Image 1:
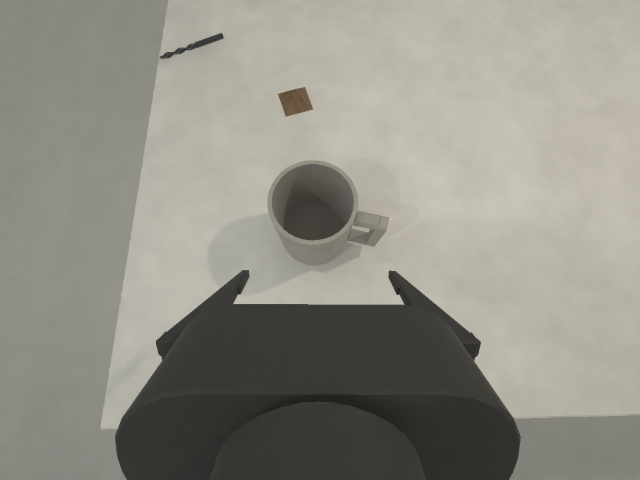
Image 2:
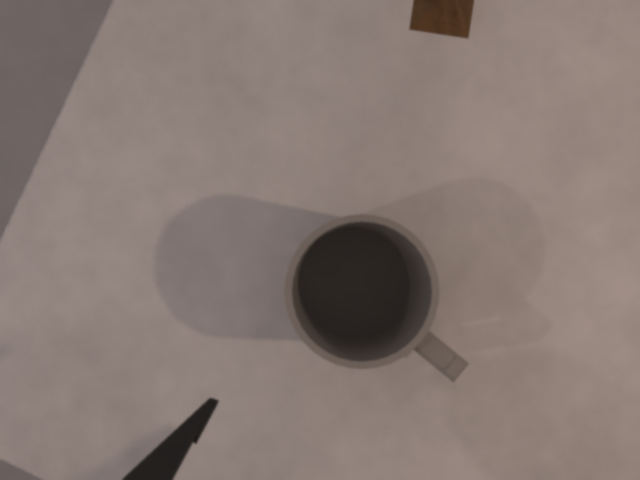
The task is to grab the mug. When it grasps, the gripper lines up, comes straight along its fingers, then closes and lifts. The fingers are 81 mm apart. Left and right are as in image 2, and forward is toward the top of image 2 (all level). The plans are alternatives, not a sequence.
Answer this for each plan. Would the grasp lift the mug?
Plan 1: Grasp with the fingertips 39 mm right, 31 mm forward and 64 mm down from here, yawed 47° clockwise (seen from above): Yes.
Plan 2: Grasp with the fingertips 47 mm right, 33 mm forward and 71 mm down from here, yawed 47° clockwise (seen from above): Yes.
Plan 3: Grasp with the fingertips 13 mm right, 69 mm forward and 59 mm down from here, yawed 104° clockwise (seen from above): Yes.
